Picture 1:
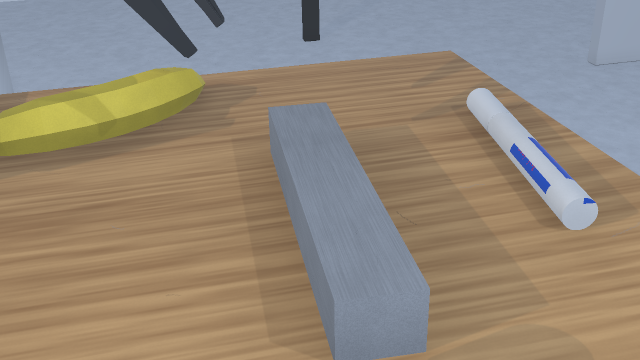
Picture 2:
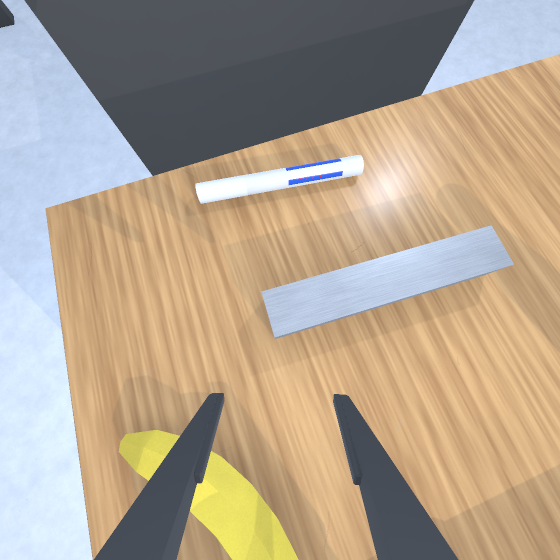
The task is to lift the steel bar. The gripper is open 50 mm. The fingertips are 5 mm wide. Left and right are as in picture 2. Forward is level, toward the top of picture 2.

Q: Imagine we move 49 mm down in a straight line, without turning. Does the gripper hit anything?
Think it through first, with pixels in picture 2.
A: Path of the gripper's tip: (278, 397) to (278, 383)
Height above the table: 64 mm to 15 mm
Nothing is in the way.
Answer: No
